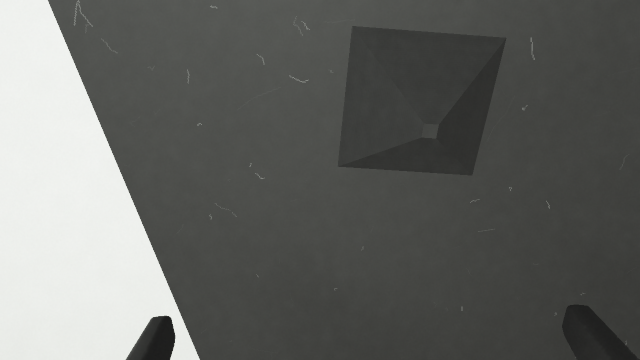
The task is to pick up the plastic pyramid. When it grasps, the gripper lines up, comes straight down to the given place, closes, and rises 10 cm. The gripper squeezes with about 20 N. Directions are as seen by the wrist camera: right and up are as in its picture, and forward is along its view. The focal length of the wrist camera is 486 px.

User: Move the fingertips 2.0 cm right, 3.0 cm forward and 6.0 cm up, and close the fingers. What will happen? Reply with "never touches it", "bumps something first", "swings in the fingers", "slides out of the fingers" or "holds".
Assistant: slides out of the fingers
